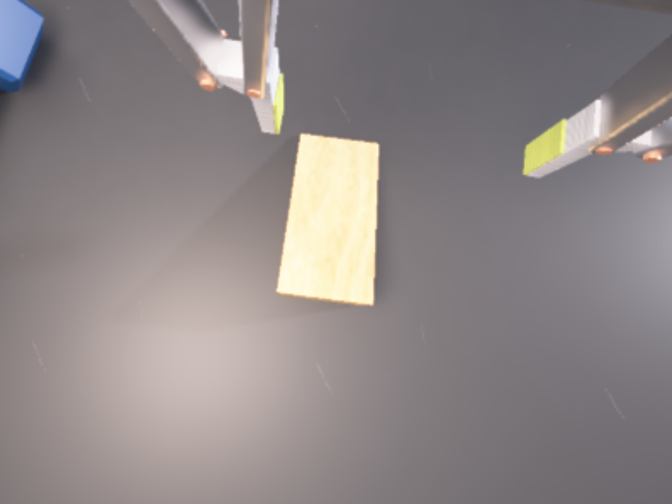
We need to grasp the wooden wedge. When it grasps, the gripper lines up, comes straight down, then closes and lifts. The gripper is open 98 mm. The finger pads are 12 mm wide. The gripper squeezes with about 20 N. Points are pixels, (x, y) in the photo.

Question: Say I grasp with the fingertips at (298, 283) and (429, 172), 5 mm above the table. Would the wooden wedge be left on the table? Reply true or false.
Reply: true
